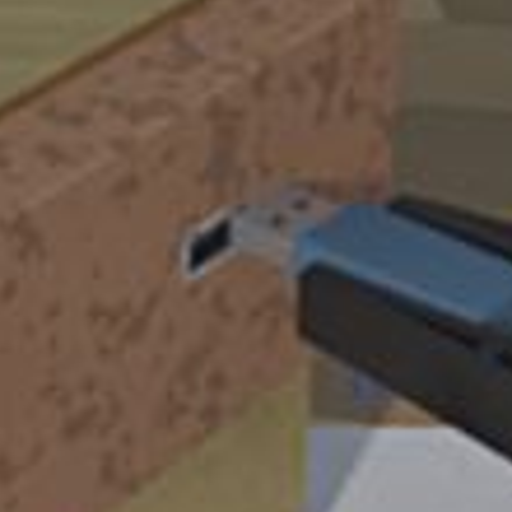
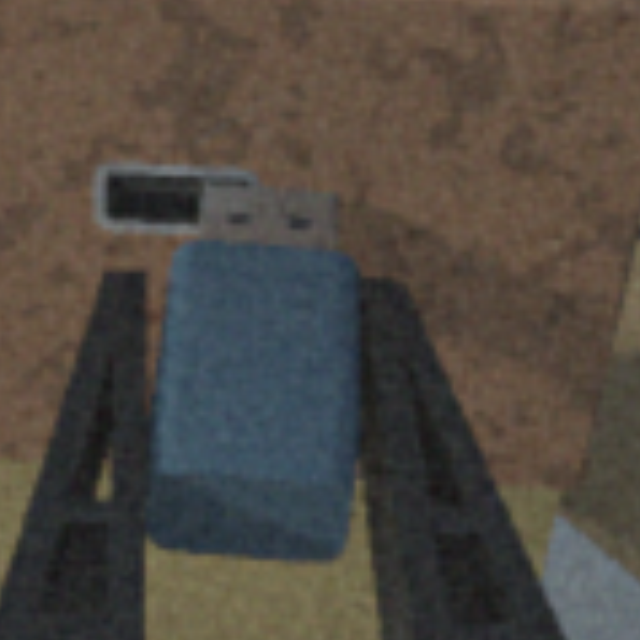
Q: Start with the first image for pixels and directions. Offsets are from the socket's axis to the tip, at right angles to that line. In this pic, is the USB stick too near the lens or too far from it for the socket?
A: Too far

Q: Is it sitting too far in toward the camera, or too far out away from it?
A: Too far out away from it

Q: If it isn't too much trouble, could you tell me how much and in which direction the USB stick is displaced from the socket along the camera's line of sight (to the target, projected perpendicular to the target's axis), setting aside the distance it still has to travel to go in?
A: 6.6 mm away from the camera

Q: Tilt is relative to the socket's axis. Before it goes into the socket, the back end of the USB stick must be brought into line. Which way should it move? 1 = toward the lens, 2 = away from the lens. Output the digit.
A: 2

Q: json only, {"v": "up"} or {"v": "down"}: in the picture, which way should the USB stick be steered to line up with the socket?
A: {"v": "down"}
